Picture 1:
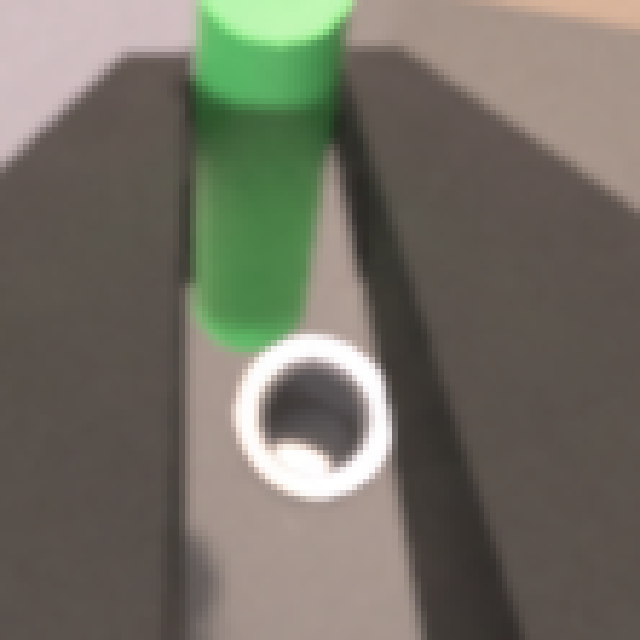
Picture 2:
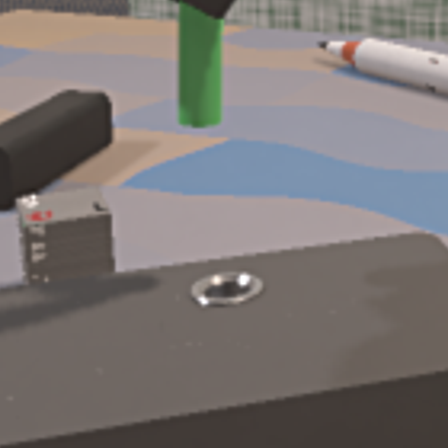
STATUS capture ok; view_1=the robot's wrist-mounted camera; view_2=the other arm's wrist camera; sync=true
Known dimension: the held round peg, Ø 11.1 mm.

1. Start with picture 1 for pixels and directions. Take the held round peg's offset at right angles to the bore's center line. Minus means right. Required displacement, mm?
-7.9 mm
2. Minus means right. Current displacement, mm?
7.9 mm
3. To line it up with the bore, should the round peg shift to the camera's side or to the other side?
the other side
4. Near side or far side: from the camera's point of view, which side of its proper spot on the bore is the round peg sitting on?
Near side
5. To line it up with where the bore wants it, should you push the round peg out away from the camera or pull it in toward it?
Push out
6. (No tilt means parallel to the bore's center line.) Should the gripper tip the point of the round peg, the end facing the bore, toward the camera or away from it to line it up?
Away from it
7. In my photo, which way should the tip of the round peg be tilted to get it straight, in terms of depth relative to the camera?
Away from the camera
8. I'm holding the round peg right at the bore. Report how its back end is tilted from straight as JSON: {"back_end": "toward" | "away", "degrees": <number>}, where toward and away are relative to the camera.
{"back_end": "away", "degrees": 4}
